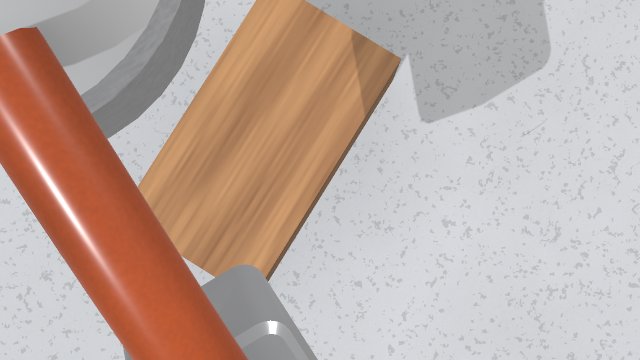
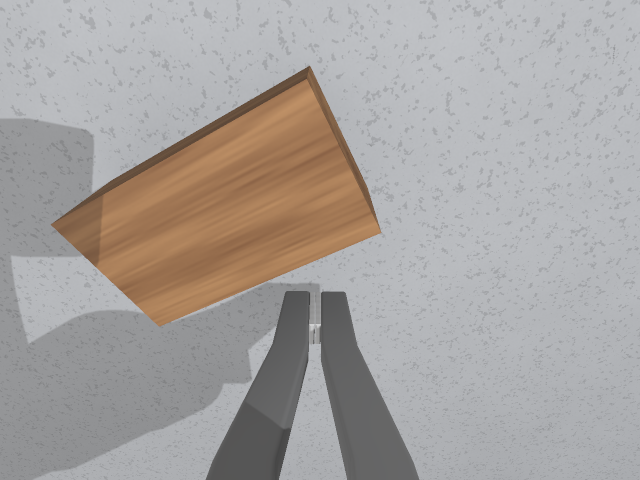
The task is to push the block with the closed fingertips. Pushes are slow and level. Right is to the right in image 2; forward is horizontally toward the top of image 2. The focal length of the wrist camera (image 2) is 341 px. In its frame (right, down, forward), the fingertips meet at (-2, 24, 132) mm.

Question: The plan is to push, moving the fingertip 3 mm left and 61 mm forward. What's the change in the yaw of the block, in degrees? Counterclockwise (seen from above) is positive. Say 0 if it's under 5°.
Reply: 40
